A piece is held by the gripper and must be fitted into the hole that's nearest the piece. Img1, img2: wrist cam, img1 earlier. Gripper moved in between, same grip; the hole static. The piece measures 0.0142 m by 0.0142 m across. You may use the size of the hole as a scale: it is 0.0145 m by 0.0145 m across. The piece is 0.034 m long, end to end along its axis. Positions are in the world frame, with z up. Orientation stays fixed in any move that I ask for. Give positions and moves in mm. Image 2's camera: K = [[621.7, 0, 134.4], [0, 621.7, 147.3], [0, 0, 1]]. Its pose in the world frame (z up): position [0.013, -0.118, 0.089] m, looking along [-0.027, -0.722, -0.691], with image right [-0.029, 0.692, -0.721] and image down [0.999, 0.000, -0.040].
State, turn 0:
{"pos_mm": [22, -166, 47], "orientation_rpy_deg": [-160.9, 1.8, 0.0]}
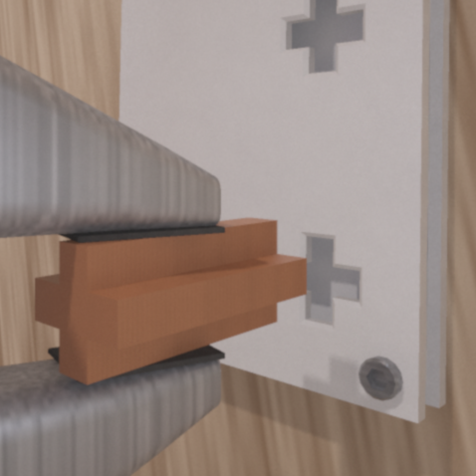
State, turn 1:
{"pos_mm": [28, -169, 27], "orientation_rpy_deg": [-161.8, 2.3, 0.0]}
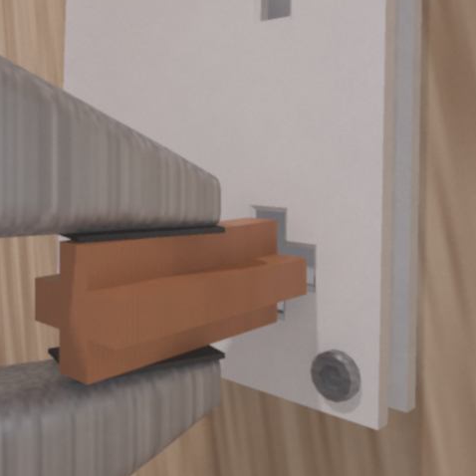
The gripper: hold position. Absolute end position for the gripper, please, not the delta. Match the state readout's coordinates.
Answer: [28, -169, 27]
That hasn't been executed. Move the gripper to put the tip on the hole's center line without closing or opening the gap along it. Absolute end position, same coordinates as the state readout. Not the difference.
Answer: [27, -170, 27]
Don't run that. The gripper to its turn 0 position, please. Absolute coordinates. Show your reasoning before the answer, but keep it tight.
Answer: Now at [28, -169, 27]
Move by [-6, 3, 20]
x: 28 - 6 = 22
y: -169 + 3 = -166
z: 27 + 20 = 47
Answer: [22, -166, 47]
